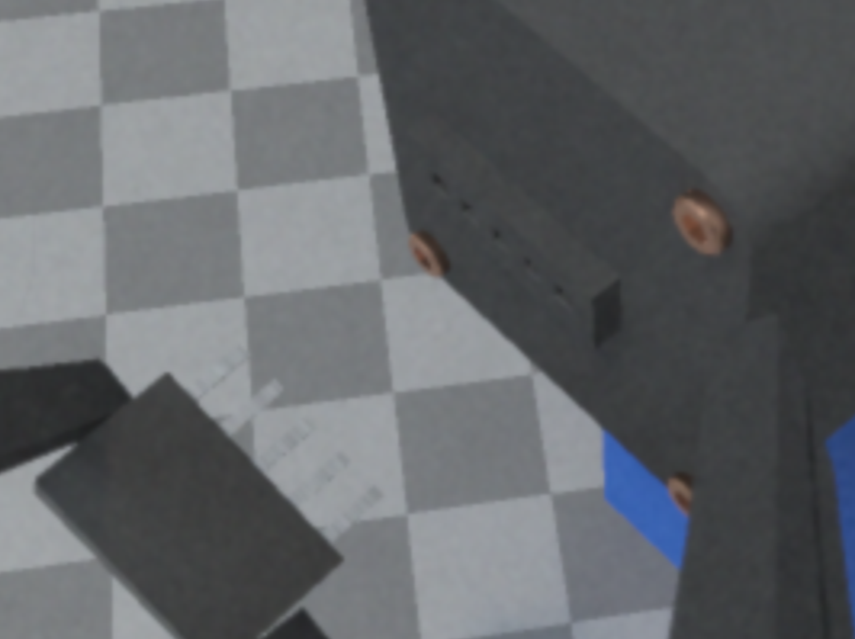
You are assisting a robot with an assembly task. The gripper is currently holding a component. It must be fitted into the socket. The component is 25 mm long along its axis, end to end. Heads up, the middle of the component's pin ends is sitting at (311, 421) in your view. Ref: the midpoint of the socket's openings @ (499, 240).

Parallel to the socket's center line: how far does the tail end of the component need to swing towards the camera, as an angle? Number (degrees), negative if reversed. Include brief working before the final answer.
If it were straight, the component would be seen about 78° from end-on
It's seen about 75° from end-on
Its tail end leans 78 - 75 = 3° towards the camera, so its leading end points away from the camera
So: -3
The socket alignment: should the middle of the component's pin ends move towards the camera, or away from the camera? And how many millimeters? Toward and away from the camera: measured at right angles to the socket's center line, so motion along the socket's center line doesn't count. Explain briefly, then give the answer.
Leading end at (311, 421), socket at (499, 240)
Gap along the axis ≈ 27.3 mm
Pushed straight in, it lands at (506, 278)
Its miss has a component of 16.9 px away from the camera
Scale that way ≈ 3.11 px/mm
Offset = 16.9 / 3.11 = 5.4 mm
So: Towards, 5.4 mm
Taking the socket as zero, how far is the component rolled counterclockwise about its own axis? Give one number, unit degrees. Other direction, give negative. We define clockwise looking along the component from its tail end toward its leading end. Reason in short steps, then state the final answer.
Across its leading end, its midline runs from (240, 345) to (382, 497)
Matched to the socket, that would run from (241, 363) to (384, 481)
So it's rolled about 25° clockwise
So: -25
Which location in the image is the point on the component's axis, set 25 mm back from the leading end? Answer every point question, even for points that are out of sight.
(127, 579)
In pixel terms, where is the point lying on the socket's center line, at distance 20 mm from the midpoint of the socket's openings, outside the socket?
(354, 345)
